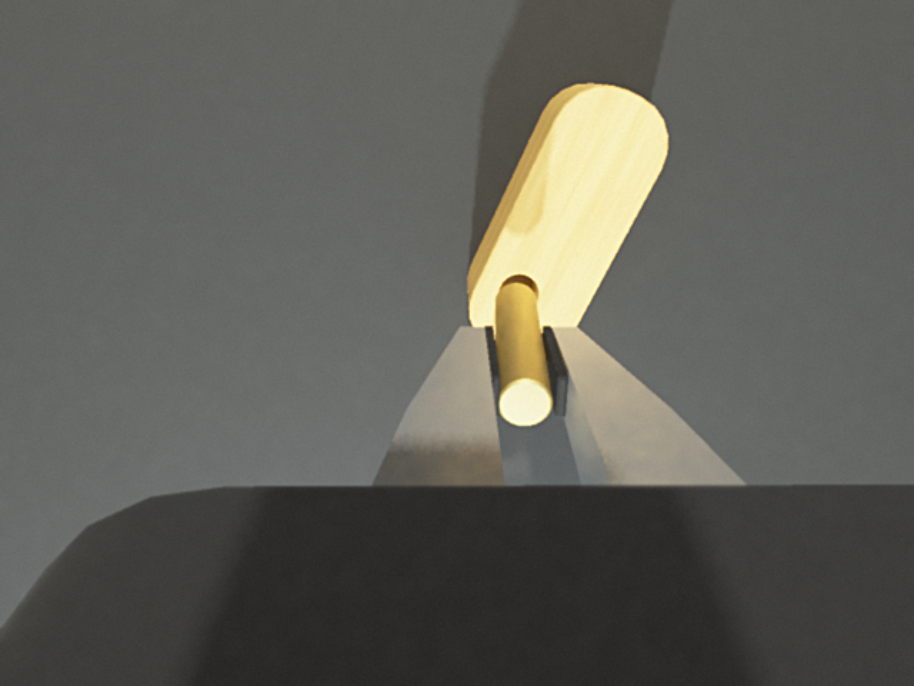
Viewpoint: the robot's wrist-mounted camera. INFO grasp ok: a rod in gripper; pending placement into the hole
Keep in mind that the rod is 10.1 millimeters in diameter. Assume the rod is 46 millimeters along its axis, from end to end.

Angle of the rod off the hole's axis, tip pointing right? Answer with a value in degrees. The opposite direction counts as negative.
4

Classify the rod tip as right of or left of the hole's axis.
left

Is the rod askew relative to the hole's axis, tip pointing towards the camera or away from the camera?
towards

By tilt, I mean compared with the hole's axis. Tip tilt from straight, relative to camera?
6° toward the camera.

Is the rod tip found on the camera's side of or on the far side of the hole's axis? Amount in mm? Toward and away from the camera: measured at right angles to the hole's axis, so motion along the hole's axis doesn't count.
1.4 mm to the camera's side

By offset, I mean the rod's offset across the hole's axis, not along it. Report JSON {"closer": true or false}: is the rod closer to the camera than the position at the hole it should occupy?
{"closer": true}
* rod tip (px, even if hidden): [515, 301]
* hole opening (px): [518, 293]
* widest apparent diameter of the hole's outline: 41 px
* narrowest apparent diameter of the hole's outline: 38 px
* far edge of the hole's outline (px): [524, 312]
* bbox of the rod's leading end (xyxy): [496, 284, 534, 318]
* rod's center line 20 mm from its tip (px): [519, 339]
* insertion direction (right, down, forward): [-0.01, -0.36, 0.93]
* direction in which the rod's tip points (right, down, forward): [0.03, -0.47, 0.88]
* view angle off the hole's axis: 18°
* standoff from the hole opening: 9.6 mm
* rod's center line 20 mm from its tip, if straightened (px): [523, 330]
